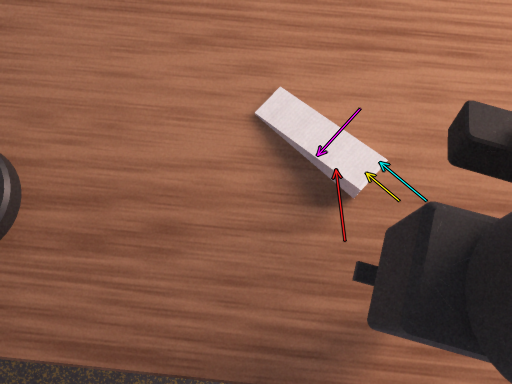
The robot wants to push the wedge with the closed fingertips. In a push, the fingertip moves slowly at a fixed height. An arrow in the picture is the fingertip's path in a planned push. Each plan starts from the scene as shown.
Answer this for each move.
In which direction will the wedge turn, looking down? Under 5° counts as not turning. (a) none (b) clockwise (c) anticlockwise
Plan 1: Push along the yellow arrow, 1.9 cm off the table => a
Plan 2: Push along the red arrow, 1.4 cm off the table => c
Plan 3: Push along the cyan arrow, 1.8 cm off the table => a
